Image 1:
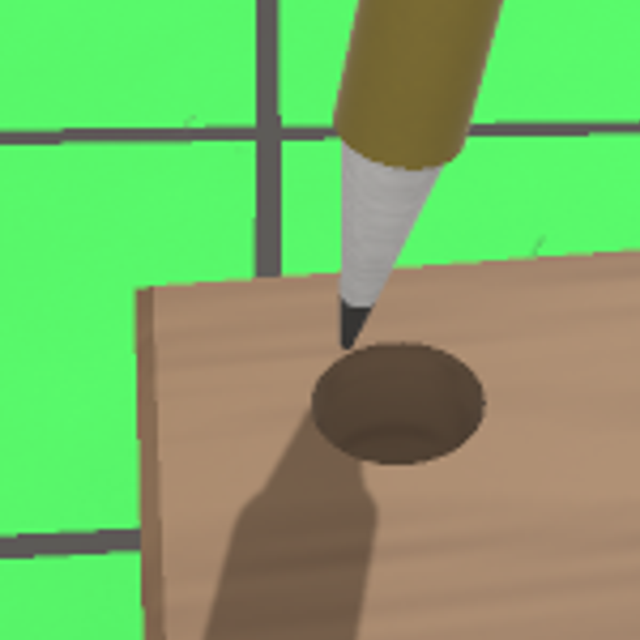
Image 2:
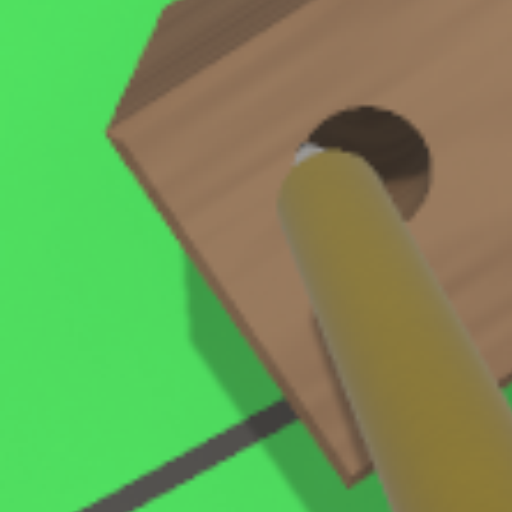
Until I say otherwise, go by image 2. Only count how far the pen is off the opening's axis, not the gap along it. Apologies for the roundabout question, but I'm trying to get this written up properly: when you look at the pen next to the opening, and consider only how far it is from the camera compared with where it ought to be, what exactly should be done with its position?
Move it farther from the camera
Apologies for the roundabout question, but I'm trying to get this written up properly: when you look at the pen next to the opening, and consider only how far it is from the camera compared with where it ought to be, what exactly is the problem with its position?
It's too close to the camera
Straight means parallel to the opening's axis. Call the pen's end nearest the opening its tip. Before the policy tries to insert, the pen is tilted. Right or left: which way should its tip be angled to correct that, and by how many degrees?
Right, 9 degrees
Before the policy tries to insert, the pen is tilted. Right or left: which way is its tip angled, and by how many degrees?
Left, 9 degrees
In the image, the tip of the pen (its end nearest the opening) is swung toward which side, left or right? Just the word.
left
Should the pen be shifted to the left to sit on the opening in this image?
No
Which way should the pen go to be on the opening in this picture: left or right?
right
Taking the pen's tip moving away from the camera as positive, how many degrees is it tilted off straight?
4°
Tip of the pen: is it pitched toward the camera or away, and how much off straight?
Away, 4°
